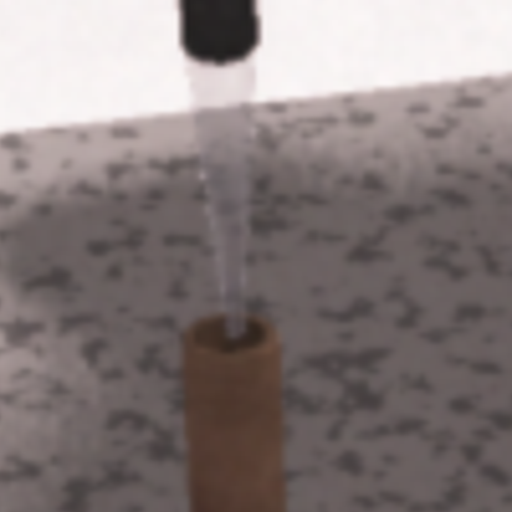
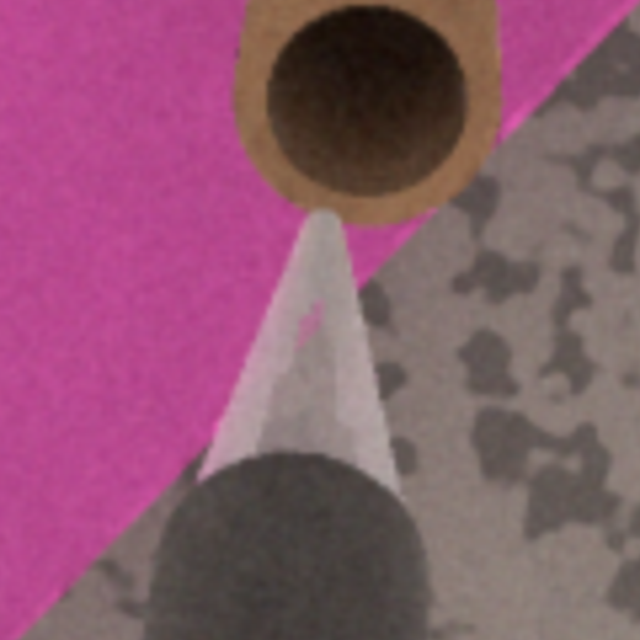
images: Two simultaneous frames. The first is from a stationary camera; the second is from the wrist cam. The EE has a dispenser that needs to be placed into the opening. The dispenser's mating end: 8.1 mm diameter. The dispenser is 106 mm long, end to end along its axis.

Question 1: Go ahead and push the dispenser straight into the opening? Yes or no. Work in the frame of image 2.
No. Move the dispenser 1 mm right and 5 mm closer to the camera. Then guide it straight in.
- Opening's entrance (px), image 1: (230, 334)
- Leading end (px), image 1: (234, 335)
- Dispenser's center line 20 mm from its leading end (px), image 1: (226, 176)
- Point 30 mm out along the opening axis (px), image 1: (220, 99)
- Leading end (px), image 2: (322, 227)
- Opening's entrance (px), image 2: (367, 101)
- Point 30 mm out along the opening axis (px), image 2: (352, 359)
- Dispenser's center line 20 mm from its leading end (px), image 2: (307, 399)
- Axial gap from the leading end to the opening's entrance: 3 mm
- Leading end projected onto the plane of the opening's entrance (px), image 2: (324, 207)
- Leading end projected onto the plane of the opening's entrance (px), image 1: (235, 355)
